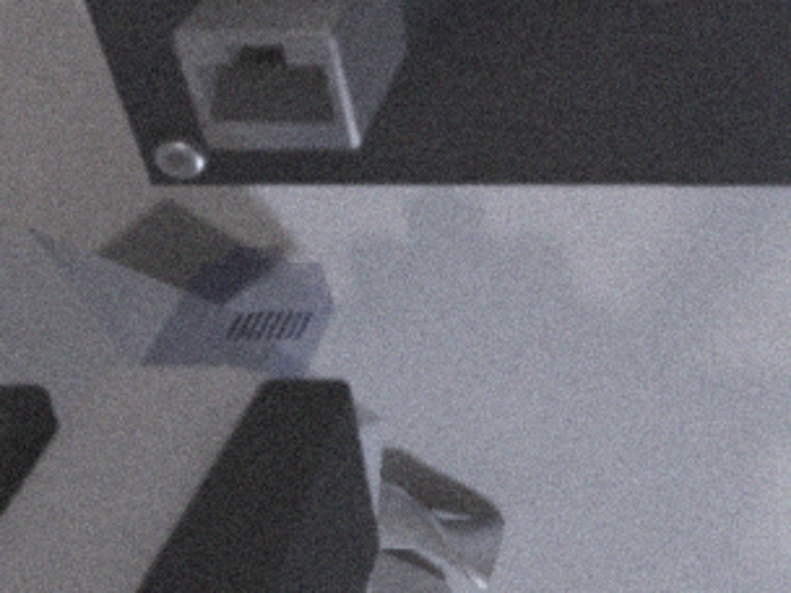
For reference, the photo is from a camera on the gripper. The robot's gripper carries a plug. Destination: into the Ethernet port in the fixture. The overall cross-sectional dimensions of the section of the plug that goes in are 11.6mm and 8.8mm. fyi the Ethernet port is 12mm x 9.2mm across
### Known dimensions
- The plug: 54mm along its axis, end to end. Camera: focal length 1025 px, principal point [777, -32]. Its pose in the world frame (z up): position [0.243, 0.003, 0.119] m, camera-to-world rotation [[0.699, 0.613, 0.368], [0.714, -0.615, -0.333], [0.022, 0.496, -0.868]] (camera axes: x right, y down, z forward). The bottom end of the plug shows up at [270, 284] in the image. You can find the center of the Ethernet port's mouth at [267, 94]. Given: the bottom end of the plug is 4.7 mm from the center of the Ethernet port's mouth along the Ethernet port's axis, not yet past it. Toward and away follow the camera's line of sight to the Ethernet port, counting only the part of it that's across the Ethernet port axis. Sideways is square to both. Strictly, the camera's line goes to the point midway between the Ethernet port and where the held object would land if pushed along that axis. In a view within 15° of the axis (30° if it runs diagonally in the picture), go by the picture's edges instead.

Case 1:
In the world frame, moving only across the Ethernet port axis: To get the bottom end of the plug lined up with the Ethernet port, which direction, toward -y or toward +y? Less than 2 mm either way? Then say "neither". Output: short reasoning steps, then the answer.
Move to the right ≈ -9.4 mm, along [0.98, 0.18, 0.00]
Move away from the viewer ≈ -18.1 mm, along [0.18, -0.98, 0.00]
y: -9.4 × 0.18 + -18.1 × -0.98 = 16.0 mm
Answer: +y

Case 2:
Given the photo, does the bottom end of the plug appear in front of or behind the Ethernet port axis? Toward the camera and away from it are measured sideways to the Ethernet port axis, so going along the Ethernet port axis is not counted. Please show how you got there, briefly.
Leading end at [270, 284], Ethernet port at [267, 94]
Gap along the axis ≈ 4.7 mm
Pushed straight in, it lands at [289, 250]
Its miss has a component of 134.3 px away from the viewer
Scale that way ≈ 7.42 px/mm
Offset = 134.3 / 7.42 = 18.1 mm
Answer: behind

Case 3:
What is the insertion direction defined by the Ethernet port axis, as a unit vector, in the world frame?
[0.00, 0.00, -1.00]

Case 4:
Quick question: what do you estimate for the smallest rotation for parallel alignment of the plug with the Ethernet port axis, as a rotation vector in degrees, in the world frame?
[0, 0, 0]

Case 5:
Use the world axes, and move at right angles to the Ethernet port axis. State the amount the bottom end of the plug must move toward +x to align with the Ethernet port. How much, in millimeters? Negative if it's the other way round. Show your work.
Move to the right ≈ -9.4 mm, along [0.98, 0.18, 0.00]
Move away from the viewer ≈ -18.1 mm, along [0.18, -0.98, 0.00]
x: -9.4 × 0.98 + -18.1 × 0.18 = -12.5 mm
Answer: -12.5
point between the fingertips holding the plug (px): [176, 471]
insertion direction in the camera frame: [-0.02, -0.50, 0.87]
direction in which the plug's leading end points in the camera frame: [-0.02, -0.50, 0.87]
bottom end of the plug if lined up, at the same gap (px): [245, 125]
